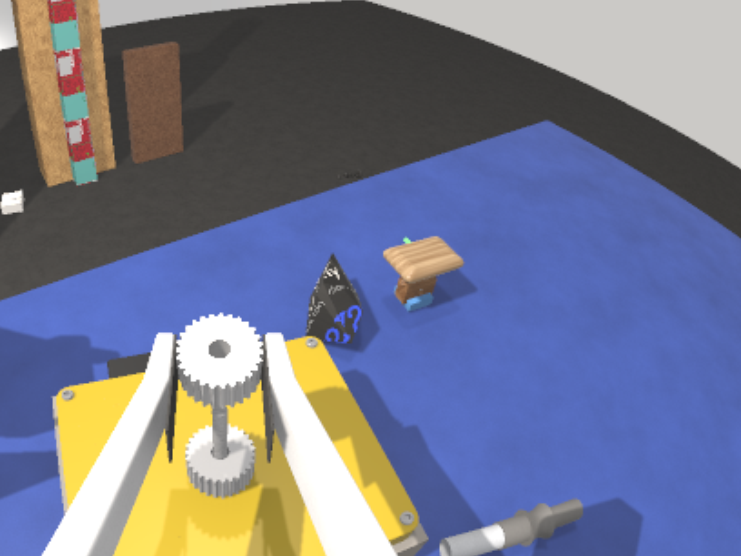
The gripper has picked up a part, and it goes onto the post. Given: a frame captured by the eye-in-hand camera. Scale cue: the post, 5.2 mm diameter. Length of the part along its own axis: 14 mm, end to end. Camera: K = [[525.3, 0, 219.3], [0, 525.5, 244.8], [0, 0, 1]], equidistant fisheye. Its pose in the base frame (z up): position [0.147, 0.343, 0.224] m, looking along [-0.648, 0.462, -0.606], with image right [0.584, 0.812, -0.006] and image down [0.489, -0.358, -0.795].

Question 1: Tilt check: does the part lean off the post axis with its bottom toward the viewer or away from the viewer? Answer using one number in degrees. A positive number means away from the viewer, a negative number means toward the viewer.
9

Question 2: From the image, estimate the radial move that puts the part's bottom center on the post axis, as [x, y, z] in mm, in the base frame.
[3.8, -2.9, 0.0]

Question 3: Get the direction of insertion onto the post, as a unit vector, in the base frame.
[0.00, 0.00, -1.00]

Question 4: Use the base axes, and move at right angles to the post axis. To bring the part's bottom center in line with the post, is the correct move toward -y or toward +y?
-y

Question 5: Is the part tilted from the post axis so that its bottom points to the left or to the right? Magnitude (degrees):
1° right

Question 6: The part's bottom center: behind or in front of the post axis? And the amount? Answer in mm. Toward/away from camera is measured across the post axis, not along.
5 mm behind

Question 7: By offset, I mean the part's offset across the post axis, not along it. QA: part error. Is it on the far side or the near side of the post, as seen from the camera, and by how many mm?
Far side, 5 mm

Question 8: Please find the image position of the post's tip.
(219, 410)

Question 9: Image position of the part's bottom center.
(220, 372)

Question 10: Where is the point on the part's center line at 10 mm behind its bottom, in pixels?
(219, 355)

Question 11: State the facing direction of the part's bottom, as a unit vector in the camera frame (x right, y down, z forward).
[0.01, 0.69, 0.72]

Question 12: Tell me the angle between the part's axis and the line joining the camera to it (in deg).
30

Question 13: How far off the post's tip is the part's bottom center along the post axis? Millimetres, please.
14 mm

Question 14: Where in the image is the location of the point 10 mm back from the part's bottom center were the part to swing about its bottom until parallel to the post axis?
(219, 351)

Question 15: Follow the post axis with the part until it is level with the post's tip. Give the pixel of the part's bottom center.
(220, 398)

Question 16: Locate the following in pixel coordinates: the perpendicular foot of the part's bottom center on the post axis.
(219, 384)
